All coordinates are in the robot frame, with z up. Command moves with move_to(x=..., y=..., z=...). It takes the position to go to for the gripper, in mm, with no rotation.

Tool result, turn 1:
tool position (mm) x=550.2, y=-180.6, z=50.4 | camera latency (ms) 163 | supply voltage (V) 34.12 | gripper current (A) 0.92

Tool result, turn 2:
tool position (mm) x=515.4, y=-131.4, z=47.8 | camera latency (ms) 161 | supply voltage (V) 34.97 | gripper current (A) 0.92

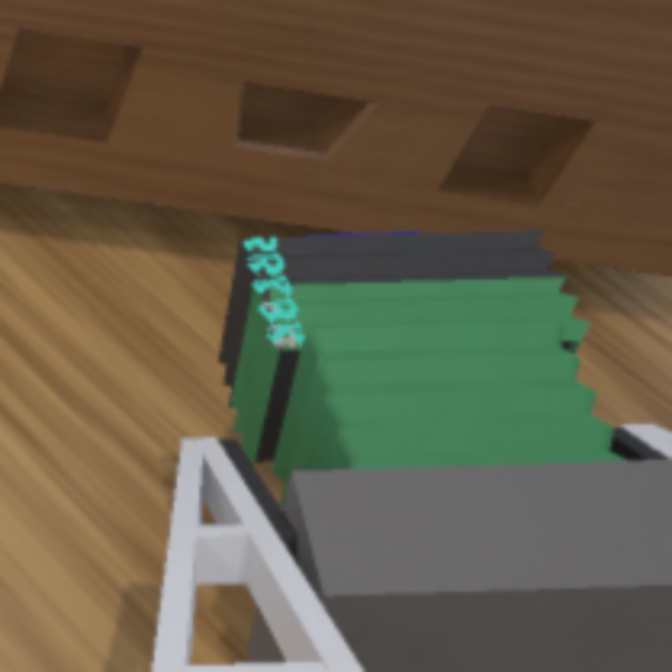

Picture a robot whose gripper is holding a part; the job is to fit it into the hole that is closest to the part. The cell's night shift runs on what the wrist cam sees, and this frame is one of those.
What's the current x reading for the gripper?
515.4

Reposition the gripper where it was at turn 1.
move_to(x=550.2, y=-180.6, z=50.4)

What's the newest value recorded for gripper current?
0.92 A

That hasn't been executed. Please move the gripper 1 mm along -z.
move_to(x=515.4, y=-131.4, z=46.8)
